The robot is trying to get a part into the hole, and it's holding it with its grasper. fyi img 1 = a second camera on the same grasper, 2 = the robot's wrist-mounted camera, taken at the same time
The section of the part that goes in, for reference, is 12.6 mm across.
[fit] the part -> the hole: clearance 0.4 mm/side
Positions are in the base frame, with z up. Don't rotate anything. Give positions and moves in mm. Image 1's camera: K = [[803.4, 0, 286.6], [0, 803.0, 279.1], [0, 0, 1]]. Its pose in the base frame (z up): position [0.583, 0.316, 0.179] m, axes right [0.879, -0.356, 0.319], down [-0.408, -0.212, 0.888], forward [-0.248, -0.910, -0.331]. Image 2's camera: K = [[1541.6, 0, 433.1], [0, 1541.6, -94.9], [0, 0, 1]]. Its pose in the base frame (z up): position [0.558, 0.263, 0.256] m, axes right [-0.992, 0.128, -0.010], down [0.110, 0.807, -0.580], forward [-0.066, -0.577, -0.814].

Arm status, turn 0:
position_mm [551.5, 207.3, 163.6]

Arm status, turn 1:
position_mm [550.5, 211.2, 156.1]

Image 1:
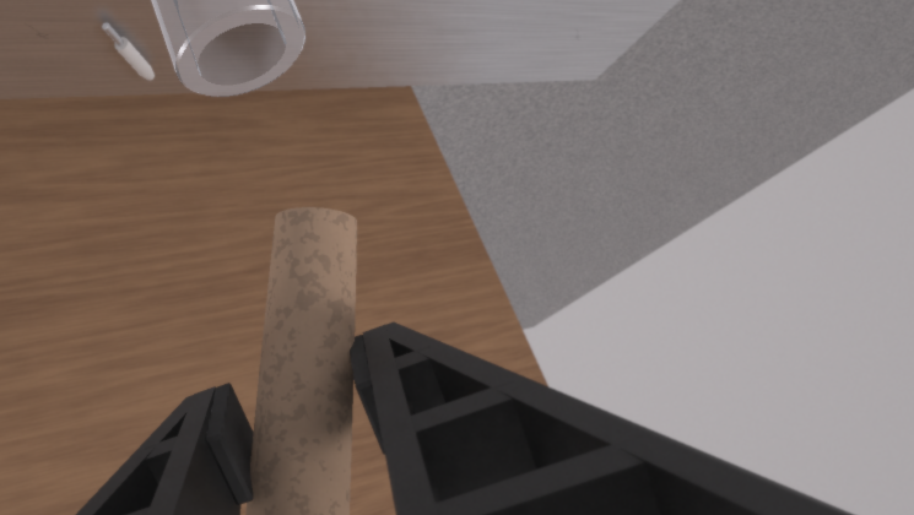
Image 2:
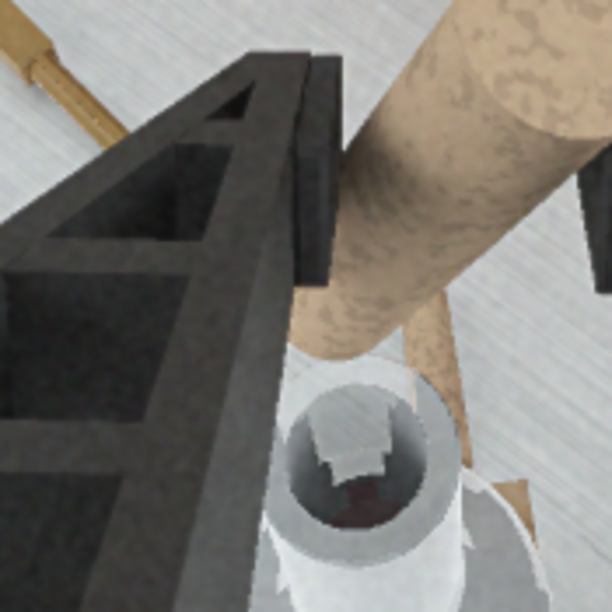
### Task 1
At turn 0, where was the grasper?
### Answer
[551.5, 207.3, 163.6]

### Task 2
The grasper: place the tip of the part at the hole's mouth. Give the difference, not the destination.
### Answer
[-0.3, 5.7, -25.7]

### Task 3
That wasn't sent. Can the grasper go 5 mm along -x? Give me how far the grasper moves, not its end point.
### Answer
[-5.0, 0.0, 0.0]
